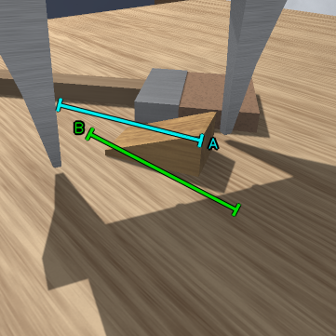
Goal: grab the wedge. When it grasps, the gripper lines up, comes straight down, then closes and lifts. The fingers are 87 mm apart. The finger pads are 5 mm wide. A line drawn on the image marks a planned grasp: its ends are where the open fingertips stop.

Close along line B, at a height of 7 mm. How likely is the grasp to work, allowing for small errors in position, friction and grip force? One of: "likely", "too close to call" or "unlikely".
unlikely
